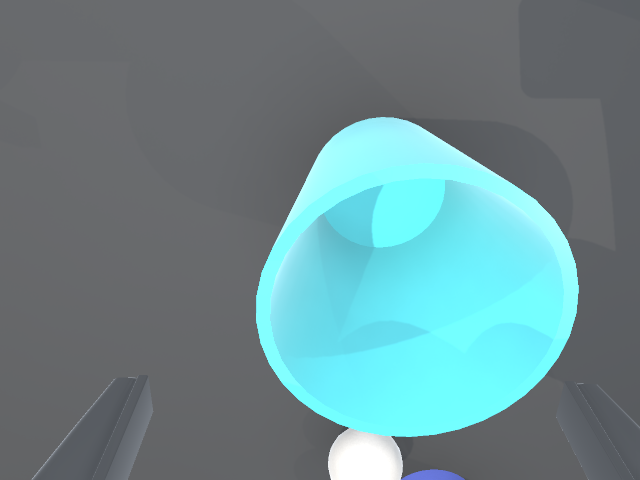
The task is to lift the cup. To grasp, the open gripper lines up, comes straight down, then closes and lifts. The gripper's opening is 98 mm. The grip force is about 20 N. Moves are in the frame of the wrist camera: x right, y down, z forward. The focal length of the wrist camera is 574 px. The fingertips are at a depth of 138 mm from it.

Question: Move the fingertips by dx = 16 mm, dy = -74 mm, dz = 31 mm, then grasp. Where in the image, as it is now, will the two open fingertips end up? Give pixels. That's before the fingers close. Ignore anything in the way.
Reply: (236, 113) and (569, 119)

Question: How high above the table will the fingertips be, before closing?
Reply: 46 mm

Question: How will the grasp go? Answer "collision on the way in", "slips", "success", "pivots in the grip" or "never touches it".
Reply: slips
